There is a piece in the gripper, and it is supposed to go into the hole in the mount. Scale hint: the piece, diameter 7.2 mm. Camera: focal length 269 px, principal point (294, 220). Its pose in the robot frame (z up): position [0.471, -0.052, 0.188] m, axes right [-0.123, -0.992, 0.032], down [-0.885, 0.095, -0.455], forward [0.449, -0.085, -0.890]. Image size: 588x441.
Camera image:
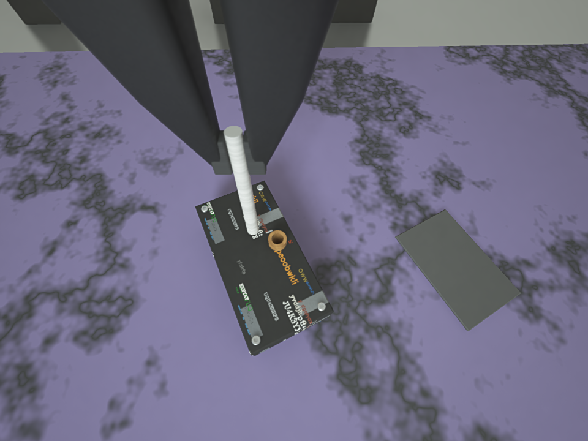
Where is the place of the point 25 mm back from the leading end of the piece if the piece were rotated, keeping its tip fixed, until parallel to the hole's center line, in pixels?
(248, 210)

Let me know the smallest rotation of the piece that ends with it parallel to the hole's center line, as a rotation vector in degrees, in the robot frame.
[0, -7, 0]

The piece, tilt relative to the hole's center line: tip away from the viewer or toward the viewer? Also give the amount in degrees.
Toward, 7°

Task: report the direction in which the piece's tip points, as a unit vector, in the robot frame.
[-0.12, 0.00, -0.99]

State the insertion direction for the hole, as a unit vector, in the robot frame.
[0.00, 0.00, -1.00]

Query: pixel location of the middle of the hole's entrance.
(277, 238)

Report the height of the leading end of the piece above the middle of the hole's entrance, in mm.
1.7 mm

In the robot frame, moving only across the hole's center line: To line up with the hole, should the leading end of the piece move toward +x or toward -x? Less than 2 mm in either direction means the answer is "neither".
-x

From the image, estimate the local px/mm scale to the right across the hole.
1.6

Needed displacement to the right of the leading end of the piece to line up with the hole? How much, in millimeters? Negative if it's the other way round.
13.9

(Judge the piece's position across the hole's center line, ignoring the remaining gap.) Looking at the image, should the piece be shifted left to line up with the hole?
No

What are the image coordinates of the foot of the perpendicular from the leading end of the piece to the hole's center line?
(277, 237)

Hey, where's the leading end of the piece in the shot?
(253, 229)

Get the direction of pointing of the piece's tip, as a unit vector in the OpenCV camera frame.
[-0.02, 0.55, 0.83]

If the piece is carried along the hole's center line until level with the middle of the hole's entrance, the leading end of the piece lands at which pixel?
(253, 230)

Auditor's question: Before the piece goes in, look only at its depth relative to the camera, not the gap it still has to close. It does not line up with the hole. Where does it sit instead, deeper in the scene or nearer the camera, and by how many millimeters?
Deeper in the scene, 7.7 mm

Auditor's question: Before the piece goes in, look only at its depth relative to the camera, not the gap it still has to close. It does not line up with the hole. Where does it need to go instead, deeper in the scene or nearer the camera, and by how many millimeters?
Nearer the camera, 7.7 mm

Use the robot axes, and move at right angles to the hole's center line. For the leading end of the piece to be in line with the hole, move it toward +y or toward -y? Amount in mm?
-y, 14.4 mm

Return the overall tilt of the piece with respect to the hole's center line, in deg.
7°
